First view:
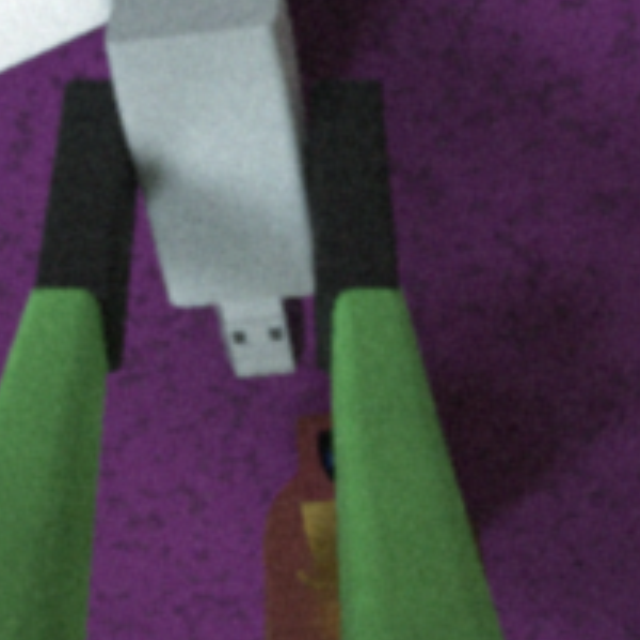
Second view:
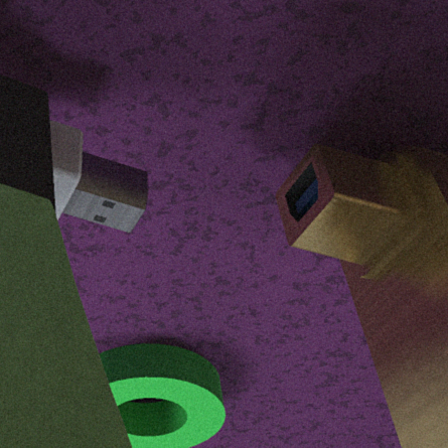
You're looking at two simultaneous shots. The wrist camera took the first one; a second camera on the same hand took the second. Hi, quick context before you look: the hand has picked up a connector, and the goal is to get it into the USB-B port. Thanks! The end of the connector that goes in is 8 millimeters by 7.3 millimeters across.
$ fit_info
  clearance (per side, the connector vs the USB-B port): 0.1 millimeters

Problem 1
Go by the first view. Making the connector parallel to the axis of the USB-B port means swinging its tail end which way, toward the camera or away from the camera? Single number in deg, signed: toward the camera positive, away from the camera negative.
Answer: +3
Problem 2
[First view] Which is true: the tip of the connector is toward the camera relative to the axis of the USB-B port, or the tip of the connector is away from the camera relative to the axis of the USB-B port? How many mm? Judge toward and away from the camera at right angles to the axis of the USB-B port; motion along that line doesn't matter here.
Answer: Toward, 5 mm
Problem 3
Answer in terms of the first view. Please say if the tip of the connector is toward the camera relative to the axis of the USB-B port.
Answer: Yes
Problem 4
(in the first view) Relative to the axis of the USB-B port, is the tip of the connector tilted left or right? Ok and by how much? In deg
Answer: Left, 1 degree
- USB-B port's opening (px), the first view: (352, 452)
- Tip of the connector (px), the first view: (266, 348)
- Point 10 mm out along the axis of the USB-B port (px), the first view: (342, 398)
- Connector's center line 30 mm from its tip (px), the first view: (216, 111)
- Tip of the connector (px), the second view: (138, 205)
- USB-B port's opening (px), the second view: (302, 194)
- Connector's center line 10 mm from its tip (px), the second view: (78, 186)
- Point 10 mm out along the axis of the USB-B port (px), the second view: (246, 179)
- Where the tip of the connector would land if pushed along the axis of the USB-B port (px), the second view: (290, 244)
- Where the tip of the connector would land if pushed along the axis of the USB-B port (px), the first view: (302, 499)
